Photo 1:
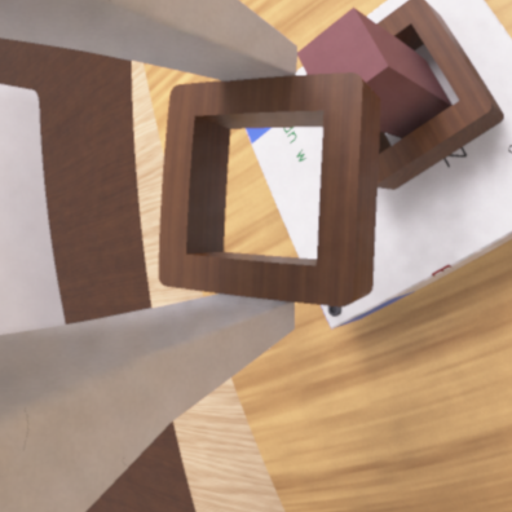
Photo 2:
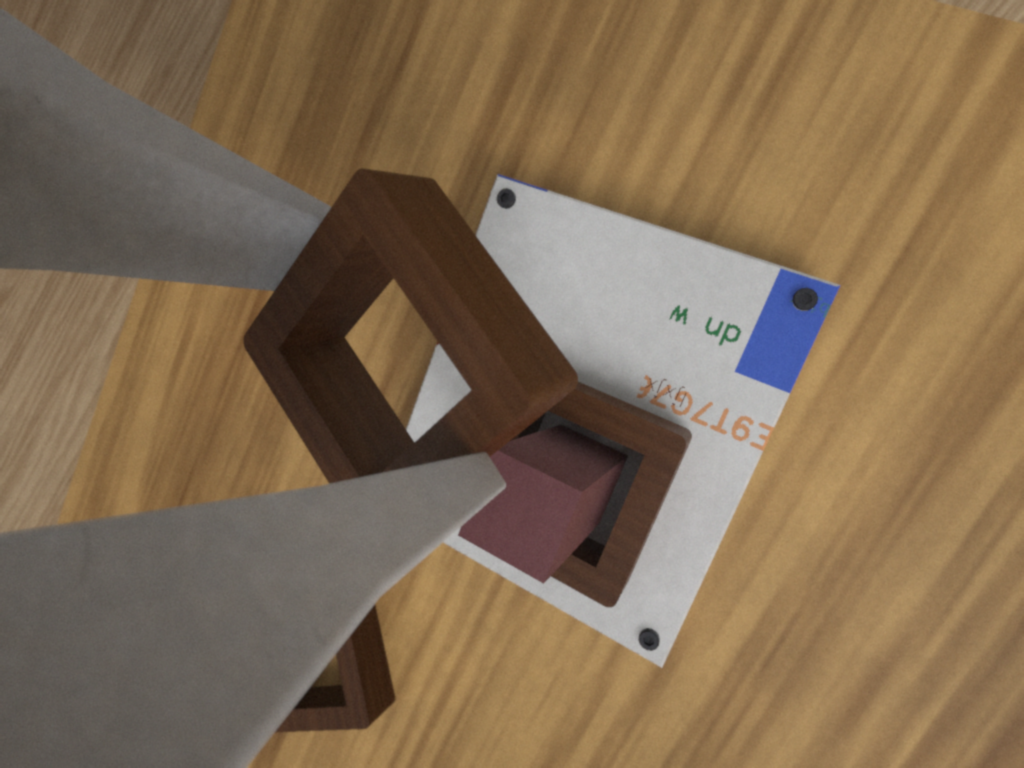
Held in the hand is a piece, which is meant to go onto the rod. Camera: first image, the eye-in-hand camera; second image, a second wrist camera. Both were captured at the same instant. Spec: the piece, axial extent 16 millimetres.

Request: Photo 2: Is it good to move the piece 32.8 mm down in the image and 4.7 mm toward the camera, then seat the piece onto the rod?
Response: Not yet. Swing the piece's tail end 6° up in the image and 13° toward the camera, pivoting on its leading end. Turn it 31° counterclockwise, as seen from its tail end. Then make that move, and push it straight on.
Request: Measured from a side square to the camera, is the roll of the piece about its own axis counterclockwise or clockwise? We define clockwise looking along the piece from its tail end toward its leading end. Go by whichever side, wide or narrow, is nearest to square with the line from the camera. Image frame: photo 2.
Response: Counterclockwise
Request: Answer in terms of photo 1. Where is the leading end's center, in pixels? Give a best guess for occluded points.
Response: [282, 191]
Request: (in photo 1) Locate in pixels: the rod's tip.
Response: [339, 58]
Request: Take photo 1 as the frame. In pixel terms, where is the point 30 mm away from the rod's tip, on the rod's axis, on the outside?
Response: [258, 18]
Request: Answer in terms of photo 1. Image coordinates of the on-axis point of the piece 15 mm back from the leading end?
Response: [251, 186]
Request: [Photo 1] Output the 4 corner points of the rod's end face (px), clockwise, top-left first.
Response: [296, 53], [353, 7], [388, 66], [325, 112]
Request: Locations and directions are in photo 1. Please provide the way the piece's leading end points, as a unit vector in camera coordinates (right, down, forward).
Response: [0.25, 0.06, 0.97]
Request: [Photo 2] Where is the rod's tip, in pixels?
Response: [517, 514]
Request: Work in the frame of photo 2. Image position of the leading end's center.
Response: [427, 352]
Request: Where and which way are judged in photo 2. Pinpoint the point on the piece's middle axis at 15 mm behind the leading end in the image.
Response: [367, 366]
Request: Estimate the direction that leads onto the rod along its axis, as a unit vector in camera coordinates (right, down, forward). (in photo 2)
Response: [0.37, -0.03, 0.93]
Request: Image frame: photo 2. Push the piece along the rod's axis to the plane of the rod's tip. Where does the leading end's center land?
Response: [451, 353]
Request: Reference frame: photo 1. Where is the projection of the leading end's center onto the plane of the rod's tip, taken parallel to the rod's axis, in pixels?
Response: [307, 193]
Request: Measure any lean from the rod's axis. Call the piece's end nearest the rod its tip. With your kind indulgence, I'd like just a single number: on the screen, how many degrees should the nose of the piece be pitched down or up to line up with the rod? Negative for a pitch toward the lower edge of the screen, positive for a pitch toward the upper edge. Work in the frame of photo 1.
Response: +5°
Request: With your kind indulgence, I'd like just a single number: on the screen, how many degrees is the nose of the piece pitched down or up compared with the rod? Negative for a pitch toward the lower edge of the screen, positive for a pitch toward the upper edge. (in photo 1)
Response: -5°
